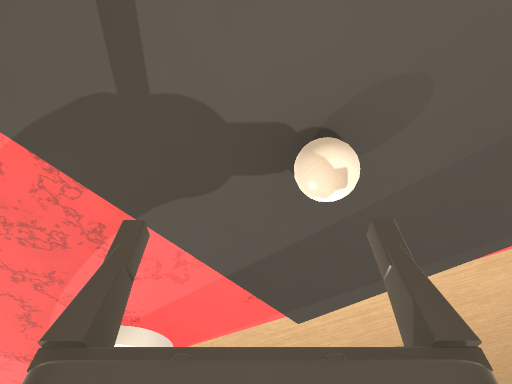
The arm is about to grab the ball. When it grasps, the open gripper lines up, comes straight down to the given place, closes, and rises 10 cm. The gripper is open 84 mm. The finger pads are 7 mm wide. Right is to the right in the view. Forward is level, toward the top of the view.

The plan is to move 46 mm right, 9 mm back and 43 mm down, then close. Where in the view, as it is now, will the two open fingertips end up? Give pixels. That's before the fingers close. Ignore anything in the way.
[264, 177] and [429, 176]

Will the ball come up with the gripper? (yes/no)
yes
